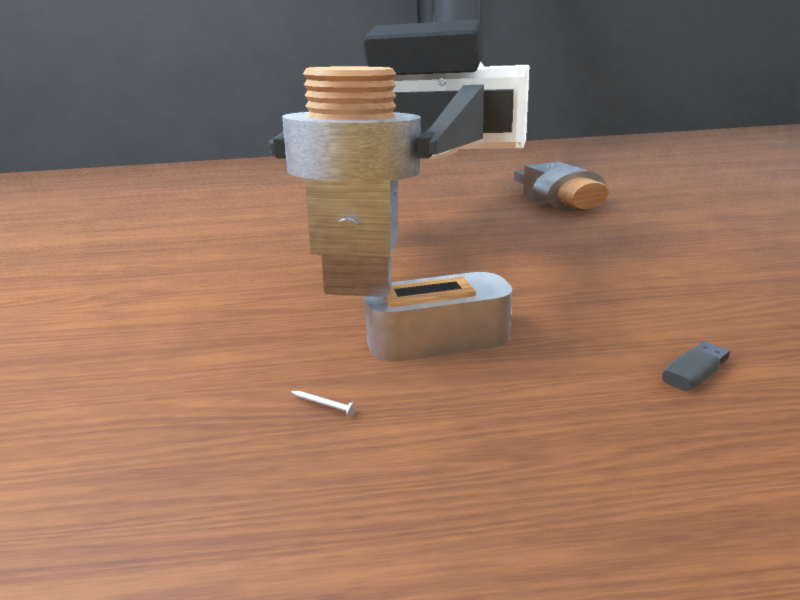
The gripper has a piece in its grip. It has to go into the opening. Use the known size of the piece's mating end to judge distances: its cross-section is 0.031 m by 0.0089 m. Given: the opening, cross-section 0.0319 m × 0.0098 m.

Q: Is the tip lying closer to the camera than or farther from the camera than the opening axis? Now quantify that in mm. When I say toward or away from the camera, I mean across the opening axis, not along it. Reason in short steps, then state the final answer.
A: Tip at [358, 292], opening at [427, 288]
Gap along the axis ≈ 1.8 mm
Pushed straight in, it lands at [358, 295]
Its miss has a component of 2.8 px closer to the camera
Scale that way ≈ 0.83 px/mm
Offset = 2.8 / 0.83 = 3.4 mm
=> 3.4 mm closer

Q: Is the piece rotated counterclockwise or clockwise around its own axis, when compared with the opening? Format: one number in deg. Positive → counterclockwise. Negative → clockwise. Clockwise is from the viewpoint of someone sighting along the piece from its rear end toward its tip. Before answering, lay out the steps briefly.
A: Across its tip, its midline runs from [327, 290] to [388, 293]
Matched to the opening, that would run from [327, 294] to [388, 289]
So it's rolled about 19° clockwise
=> -19

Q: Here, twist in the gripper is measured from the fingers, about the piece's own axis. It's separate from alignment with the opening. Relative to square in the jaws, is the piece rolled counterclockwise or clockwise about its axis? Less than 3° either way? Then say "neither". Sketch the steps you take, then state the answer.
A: Across its tip, its midline runs from [327, 290] to [388, 293]
Square in the fingers, that would run from [329, 288] to [387, 295]
So it's rolled about 8° counterclockwise
=> Counterclockwise

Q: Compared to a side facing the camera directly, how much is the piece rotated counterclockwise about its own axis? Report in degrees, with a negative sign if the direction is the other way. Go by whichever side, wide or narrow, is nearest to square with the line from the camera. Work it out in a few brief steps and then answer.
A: Across its tip, its midline runs from [327, 290] to [388, 293]
Square to the camera, that would run from [327, 293] to [388, 290]
So it's rolled about 11° clockwise
=> -11

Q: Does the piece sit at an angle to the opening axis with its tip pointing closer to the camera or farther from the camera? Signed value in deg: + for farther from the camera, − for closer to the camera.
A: 1

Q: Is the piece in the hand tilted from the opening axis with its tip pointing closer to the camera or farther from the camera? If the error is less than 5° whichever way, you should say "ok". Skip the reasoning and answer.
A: ok

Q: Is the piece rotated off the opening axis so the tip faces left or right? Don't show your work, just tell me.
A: Left

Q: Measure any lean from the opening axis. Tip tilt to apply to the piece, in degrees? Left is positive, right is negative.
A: -2°
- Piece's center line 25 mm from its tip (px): [356, 242]
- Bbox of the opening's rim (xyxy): [393, 281, 462, 297]
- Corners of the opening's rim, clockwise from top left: [393, 289], [456, 281], [462, 288], [397, 297]
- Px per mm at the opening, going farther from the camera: 0.8
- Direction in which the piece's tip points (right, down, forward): [0.00, 0.90, 0.44]
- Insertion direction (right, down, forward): [0.05, 0.91, 0.42]
